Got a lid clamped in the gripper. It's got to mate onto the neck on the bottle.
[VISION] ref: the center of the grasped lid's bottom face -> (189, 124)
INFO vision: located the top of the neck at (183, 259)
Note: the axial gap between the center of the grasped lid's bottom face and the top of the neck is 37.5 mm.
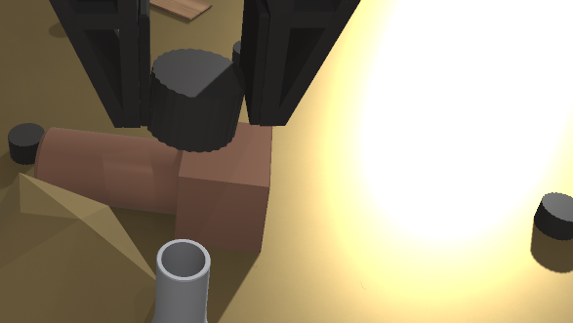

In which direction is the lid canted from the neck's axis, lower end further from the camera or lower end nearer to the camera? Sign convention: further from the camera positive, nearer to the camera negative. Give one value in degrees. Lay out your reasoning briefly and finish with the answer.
Lower end at (189, 124)
10 mm back along its center line: (198, 78)
If it were straight, that would be at (192, 79)
The difference has a component of 2.2 px further from the camera
At about 3.26 px/mm, that's 2.2 / 3.26 = 0.7 mm
Its upper end leans asin(0.7 / 10) = 4° that way, so its lower end points nearer to the camera
Answer: -4

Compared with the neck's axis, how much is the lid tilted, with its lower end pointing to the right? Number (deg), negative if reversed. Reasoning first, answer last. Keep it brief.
Lower end at (189, 124)
10 mm back along its center line: (198, 78)
If it were straight, that would be at (192, 79)
The difference has a component of 6.5 px to the right
At about 5.65 px/mm, that's 6.5 / 5.65 = 1.2 mm
Its upper end leans asin(1.2 / 10) = 7° that way, so its lower end points to the left
Answer: -7
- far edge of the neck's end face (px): (184, 238)
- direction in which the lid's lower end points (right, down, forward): [-0.14, 0.85, 0.51]
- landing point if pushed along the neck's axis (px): (182, 259)
